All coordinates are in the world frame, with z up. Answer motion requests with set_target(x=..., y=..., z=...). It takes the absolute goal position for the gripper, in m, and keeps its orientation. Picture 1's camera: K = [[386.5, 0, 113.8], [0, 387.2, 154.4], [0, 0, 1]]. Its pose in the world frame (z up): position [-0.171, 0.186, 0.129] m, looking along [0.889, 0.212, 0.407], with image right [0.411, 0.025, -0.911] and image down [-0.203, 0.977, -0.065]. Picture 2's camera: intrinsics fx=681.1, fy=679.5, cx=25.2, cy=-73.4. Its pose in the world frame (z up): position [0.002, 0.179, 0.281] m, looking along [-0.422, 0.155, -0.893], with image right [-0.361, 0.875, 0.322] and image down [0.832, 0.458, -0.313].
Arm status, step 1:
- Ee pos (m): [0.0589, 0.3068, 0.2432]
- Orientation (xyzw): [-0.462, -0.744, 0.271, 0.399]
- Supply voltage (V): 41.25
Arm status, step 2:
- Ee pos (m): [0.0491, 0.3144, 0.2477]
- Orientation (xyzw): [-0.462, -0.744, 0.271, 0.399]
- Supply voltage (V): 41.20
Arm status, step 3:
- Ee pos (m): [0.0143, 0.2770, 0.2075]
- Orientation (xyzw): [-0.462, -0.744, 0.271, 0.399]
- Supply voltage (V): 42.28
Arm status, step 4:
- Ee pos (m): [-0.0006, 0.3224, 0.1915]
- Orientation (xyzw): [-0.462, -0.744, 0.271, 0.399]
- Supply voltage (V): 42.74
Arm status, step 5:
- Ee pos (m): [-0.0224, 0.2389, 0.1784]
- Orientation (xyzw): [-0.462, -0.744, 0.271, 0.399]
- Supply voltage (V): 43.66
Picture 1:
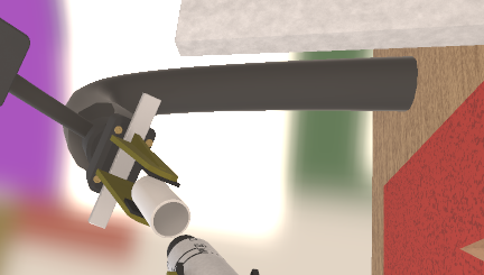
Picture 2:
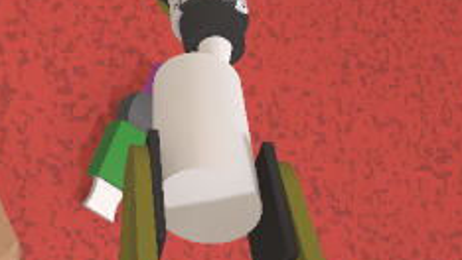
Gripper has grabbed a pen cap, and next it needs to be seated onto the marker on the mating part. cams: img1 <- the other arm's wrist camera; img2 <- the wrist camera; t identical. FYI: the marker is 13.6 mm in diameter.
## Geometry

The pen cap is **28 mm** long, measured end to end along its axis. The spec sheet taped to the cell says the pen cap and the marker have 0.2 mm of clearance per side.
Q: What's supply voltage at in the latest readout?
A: 43.66 V
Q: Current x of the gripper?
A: -0.0224
